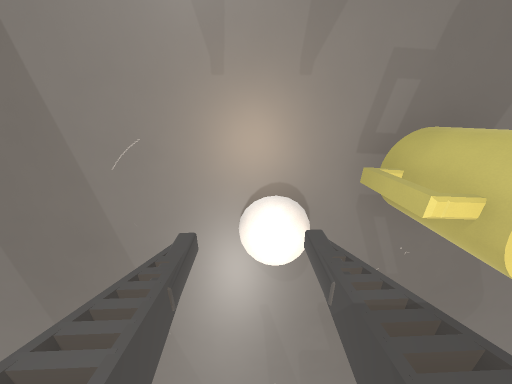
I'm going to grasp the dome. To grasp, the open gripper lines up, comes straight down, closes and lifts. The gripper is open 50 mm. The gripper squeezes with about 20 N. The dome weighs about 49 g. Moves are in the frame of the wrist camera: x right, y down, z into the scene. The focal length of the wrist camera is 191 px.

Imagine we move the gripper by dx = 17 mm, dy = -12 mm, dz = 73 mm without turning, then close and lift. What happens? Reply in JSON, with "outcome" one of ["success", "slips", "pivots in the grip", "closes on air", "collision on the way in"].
{"outcome": "slips"}

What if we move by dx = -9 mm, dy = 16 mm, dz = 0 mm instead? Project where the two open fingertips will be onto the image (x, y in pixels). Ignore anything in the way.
[177, 275] and [284, 271]

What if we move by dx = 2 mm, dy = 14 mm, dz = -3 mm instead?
[200, 275] and [310, 271]

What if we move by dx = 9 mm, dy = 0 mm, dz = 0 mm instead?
[217, 241] and [323, 238]

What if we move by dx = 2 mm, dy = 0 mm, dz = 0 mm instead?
[202, 241] and [308, 238]
